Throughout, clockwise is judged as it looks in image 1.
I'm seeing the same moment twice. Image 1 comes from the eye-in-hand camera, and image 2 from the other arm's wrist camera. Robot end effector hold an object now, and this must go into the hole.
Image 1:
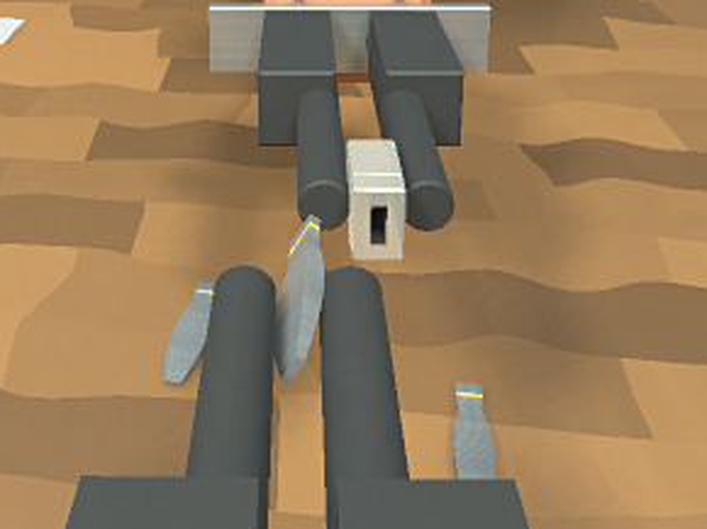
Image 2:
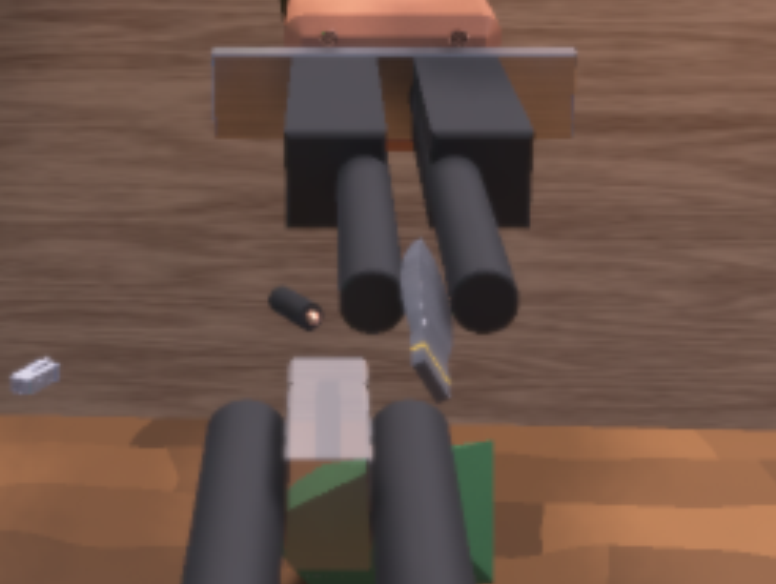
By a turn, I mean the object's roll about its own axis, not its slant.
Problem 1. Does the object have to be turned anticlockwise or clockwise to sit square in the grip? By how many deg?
Anticlockwise, 31°
